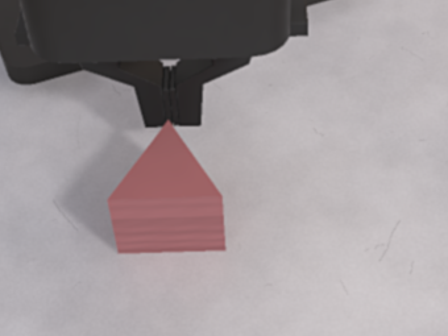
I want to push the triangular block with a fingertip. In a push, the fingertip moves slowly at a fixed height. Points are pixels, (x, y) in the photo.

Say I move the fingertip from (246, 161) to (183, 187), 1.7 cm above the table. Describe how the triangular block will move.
It slides along with almost no turn.
